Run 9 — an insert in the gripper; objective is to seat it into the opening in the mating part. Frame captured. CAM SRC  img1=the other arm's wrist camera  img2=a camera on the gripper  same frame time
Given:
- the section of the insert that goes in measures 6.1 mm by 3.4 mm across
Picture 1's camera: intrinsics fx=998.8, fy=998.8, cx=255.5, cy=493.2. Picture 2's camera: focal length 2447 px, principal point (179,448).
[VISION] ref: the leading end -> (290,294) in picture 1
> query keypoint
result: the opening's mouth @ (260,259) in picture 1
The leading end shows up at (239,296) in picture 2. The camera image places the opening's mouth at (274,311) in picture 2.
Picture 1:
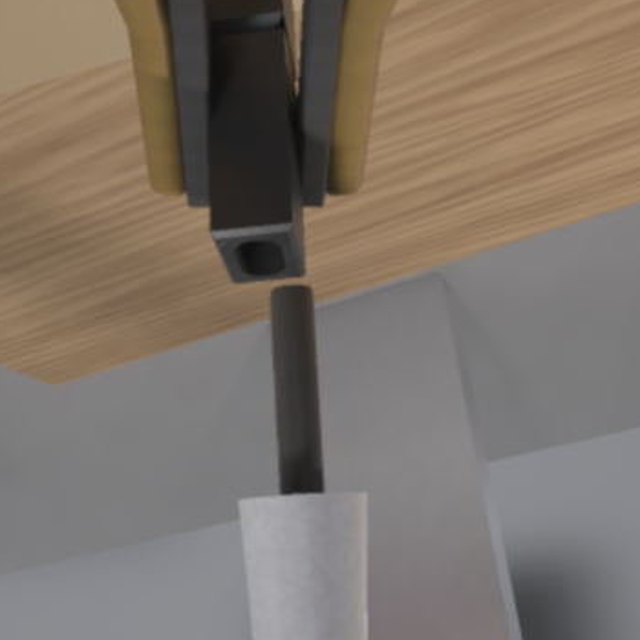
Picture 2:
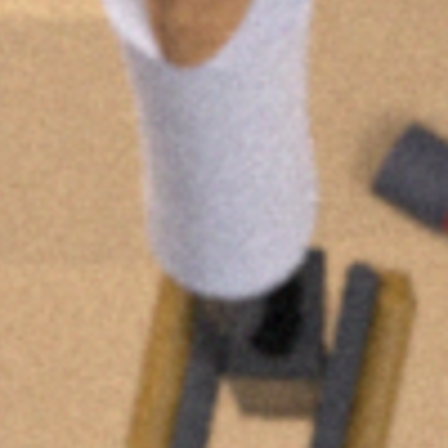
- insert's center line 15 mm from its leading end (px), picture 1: (301,483)
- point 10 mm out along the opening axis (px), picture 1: (264,378)
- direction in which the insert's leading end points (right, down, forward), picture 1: [-0.05, -1.00, 0.05]
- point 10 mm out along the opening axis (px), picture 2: (269,287)
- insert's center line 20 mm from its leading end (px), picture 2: (229,183)
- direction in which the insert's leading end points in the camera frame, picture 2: [0.05, 0.27, 0.96]
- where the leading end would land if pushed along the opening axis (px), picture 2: (241,303)
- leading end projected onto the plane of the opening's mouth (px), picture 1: (289,258)

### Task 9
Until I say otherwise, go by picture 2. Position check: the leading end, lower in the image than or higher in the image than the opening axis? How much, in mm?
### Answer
1 mm higher

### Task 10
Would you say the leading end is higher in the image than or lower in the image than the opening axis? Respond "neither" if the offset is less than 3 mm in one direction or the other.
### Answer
neither

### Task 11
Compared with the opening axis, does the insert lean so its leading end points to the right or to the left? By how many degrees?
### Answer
1° left

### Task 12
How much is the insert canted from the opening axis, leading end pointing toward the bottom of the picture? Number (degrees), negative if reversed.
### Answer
10

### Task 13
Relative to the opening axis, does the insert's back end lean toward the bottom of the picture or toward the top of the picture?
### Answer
up

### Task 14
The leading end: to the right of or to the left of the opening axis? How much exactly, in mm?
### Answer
2 mm left

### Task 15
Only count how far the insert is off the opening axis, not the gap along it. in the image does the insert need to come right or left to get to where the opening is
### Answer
right

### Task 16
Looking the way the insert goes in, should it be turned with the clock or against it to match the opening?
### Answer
Against it

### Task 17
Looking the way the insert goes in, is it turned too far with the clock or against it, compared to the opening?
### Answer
With it
